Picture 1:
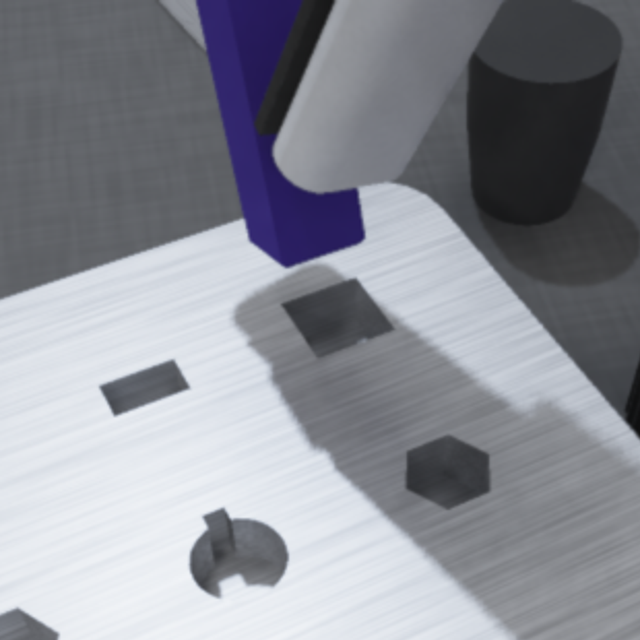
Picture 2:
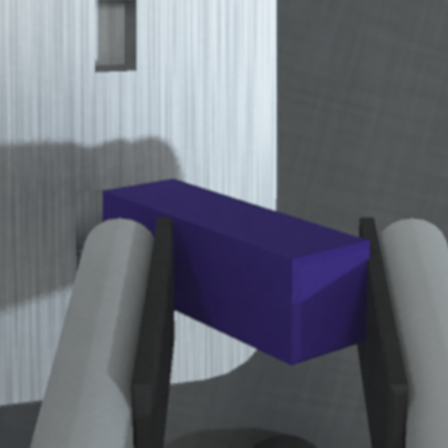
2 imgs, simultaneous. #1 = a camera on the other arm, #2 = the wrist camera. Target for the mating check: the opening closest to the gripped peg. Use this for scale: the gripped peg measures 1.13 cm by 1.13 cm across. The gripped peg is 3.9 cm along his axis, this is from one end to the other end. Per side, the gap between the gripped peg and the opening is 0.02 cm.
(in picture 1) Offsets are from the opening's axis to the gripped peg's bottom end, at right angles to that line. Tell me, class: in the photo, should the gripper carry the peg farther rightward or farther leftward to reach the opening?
It should carry it farther rightward.
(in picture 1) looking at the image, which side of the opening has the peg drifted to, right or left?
left
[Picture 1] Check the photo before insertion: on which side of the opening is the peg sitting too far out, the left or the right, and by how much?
The left, 3.6 mm
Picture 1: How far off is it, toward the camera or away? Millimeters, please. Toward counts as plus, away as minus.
+2.0 mm
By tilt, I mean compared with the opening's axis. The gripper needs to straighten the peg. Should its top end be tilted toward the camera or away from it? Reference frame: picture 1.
toward
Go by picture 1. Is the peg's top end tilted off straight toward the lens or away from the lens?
Away from the lens, 20 degrees.
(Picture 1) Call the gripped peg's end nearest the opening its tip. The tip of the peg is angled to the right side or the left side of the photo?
It is angled to the right side.
